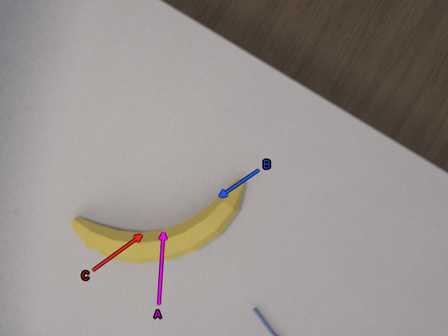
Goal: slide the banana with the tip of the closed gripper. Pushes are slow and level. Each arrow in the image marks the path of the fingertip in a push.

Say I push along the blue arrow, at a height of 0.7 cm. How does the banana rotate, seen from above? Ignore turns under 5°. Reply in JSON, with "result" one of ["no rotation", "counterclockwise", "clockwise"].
{"result": "no rotation"}
